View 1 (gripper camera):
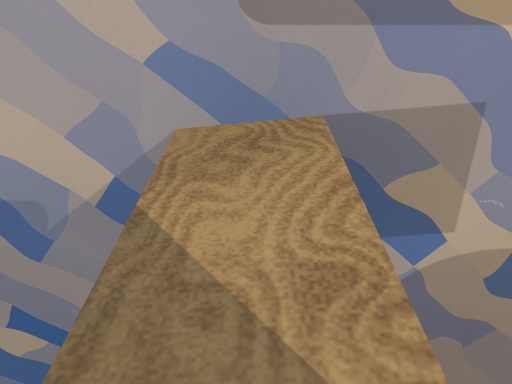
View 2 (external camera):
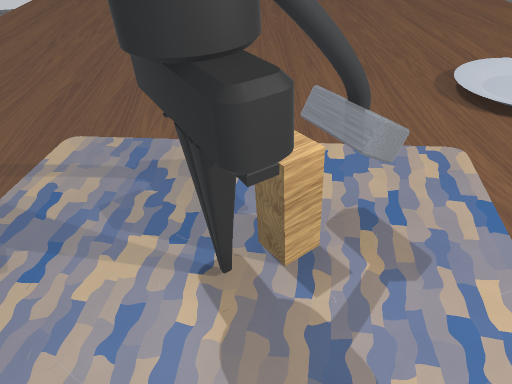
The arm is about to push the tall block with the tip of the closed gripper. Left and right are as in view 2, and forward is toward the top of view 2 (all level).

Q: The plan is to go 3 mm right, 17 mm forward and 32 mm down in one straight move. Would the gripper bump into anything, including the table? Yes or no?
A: Yes
